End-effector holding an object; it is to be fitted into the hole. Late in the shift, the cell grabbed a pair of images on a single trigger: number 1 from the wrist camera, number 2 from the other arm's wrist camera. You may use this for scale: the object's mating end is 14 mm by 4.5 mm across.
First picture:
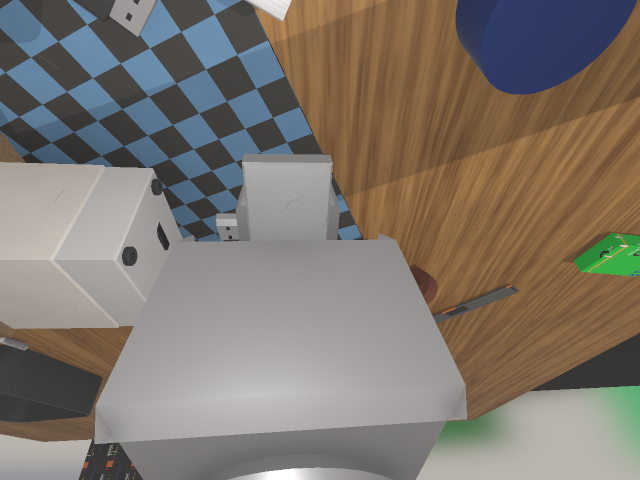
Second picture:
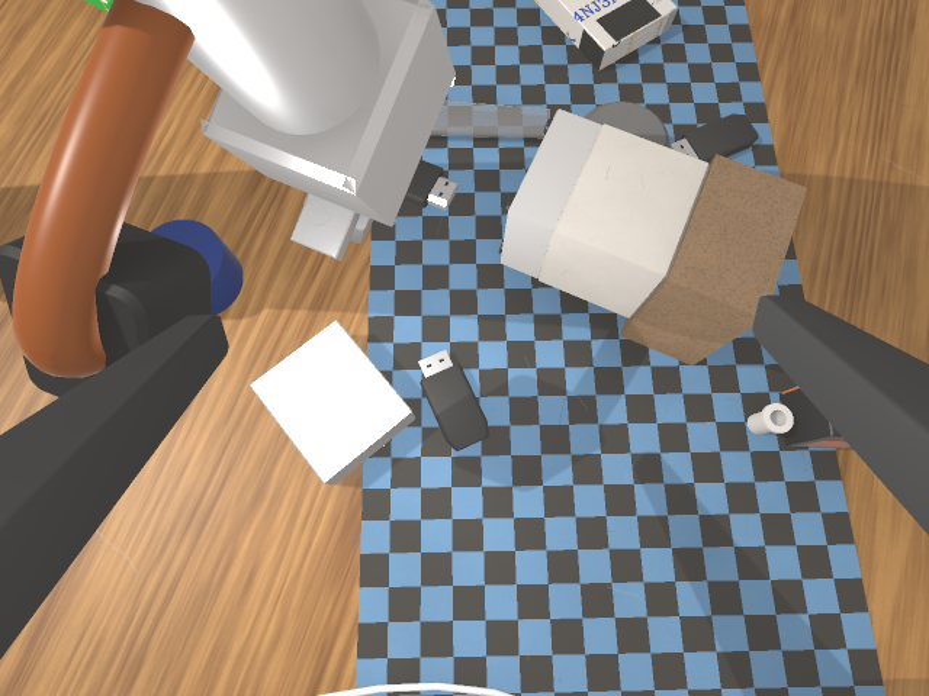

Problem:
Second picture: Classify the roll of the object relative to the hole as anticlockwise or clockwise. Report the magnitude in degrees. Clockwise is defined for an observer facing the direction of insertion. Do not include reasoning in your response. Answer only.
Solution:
anticlockwise, 5°

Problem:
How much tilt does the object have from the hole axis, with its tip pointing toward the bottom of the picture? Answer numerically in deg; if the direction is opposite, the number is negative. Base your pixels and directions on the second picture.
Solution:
-1

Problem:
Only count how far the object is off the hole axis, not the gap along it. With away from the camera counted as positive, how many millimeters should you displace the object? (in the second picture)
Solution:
15 mm

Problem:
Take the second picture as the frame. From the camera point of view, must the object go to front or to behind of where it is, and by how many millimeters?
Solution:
To behind, 15 mm

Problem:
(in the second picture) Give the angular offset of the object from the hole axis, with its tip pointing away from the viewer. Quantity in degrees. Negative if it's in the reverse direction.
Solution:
-1
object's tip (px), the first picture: (218,228)
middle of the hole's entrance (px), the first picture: (163,238)
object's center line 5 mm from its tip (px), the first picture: (231,228)
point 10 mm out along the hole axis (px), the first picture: (185,238)
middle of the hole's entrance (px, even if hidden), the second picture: (525,198)
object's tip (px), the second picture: (452,195)
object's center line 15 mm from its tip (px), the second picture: (421,183)
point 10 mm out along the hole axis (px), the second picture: (505,190)
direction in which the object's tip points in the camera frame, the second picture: [0.91, 0.39, -0.14]
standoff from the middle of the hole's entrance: 29 mm
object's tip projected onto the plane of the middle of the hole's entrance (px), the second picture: (512,220)
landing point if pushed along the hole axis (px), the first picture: (145,227)
